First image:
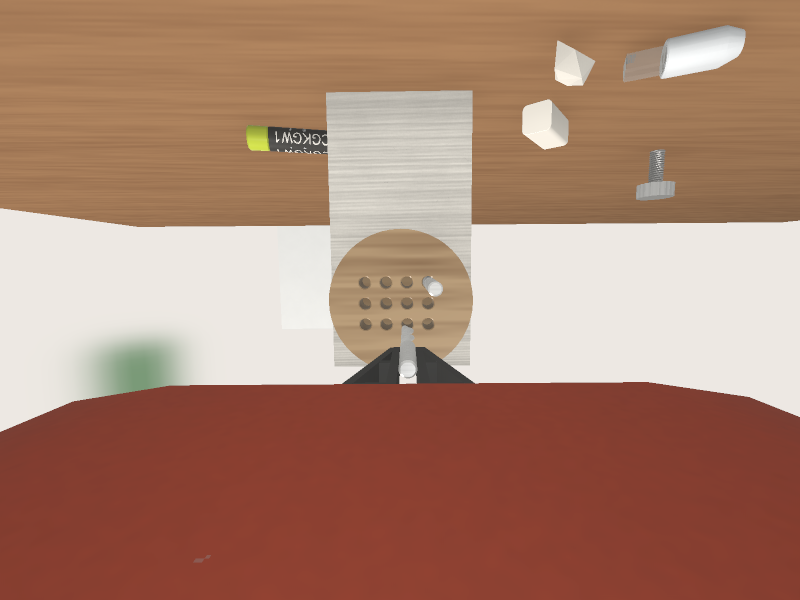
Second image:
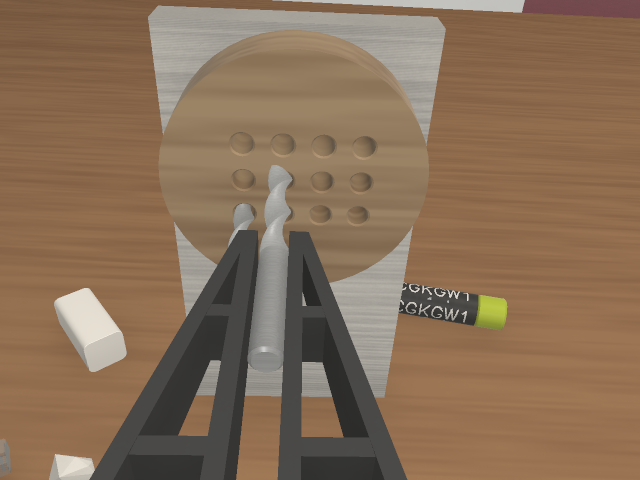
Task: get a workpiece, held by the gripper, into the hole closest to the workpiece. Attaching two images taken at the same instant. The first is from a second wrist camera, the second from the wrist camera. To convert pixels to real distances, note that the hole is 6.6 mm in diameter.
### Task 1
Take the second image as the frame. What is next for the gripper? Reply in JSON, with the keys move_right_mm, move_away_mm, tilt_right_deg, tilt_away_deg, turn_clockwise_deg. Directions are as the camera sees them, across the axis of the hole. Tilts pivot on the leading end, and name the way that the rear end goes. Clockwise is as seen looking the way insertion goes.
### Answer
{"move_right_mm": 0.0, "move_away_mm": 0.1, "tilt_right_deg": 0, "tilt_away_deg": 0, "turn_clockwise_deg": 0}
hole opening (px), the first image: (407,324)
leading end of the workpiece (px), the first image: (407,329)
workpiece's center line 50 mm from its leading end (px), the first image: (407,356)
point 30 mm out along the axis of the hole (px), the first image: (407,335)
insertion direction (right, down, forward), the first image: [0.01, -0.10, 0.99]
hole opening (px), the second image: (283,145)
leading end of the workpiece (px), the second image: (280,172)
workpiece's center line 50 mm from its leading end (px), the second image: (270,298)
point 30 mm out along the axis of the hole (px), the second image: (278,200)
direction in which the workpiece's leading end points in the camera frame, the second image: [-0.02, -0.58, 0.82]
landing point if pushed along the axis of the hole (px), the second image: (283,145)
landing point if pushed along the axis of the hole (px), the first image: (407,324)
